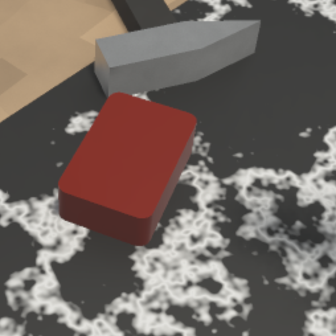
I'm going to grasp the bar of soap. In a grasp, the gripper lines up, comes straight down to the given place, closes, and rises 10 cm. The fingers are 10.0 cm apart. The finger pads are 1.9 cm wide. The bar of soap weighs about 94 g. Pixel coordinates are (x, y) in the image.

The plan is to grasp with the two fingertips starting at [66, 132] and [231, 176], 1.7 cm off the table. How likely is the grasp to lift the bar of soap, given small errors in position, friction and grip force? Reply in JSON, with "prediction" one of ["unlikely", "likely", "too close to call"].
{"prediction": "likely"}
